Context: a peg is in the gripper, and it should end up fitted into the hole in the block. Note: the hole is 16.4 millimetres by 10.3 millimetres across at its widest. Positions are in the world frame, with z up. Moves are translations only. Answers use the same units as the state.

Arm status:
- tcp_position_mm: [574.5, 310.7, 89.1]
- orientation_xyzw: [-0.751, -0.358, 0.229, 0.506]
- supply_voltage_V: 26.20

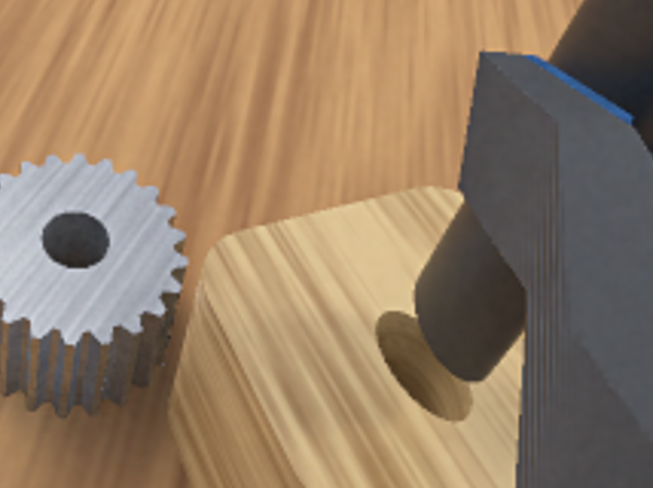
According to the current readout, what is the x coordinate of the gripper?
574.5
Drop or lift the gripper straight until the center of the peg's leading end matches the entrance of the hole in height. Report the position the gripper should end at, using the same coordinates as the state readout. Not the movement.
[574.5, 310.7, 78.3]
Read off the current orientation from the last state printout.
[-0.751, -0.358, 0.229, 0.506]
